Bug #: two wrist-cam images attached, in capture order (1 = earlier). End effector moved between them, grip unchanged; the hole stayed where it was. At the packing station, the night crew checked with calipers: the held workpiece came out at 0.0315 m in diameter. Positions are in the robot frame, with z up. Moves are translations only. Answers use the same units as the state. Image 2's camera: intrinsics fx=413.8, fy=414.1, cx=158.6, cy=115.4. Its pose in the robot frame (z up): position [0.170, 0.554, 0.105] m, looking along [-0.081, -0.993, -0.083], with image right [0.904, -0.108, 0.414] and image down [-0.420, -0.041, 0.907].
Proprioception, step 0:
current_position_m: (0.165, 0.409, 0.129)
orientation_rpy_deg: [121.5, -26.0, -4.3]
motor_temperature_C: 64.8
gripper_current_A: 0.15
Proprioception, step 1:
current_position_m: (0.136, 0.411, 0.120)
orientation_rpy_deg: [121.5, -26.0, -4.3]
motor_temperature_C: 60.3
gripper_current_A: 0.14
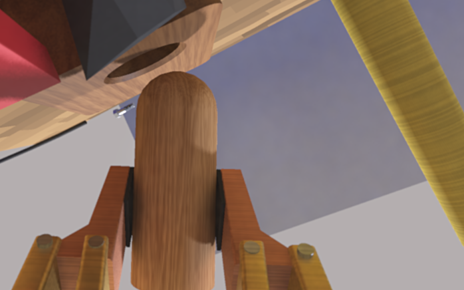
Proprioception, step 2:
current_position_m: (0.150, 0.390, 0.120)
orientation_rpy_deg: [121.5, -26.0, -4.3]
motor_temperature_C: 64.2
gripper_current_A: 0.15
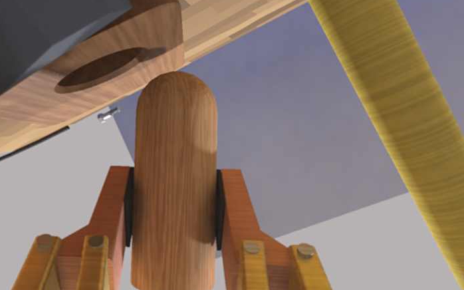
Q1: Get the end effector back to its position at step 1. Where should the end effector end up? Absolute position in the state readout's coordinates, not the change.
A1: (0.136, 0.411, 0.120)

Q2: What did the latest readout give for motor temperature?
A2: 64.2 C
